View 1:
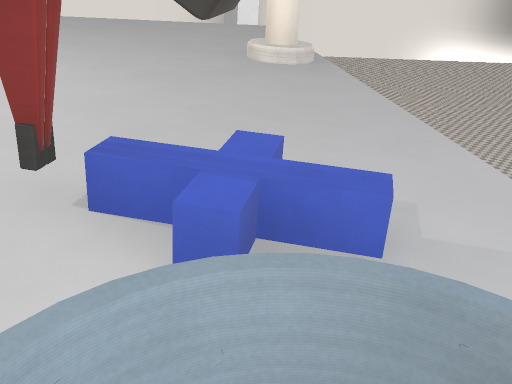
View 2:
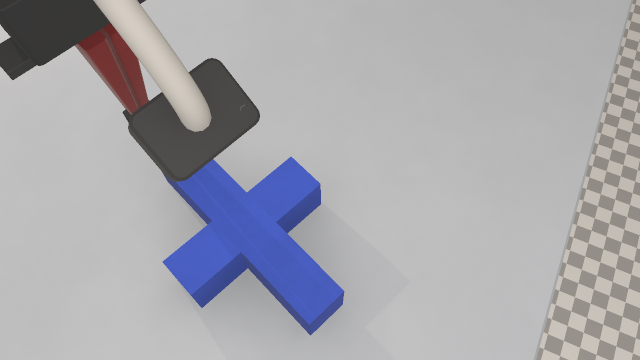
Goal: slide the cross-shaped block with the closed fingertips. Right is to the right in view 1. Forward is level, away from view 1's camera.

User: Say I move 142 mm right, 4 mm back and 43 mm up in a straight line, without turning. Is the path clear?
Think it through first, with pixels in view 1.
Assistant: Path of the gripper's tip: (38, 163) to (319, 101)
Height above the table: 15 mm to 58 mm
After 31 mm, a finger hits the cross-shaped block at (105, 139).
Answer: No.
